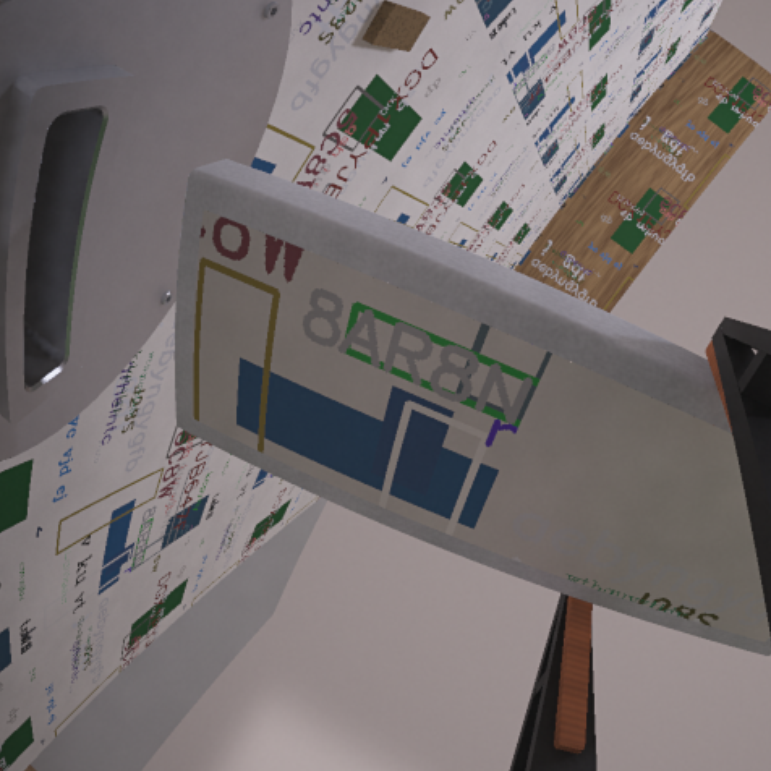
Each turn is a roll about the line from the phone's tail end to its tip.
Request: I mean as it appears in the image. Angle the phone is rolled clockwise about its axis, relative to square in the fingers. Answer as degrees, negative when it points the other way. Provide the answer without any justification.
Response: -4
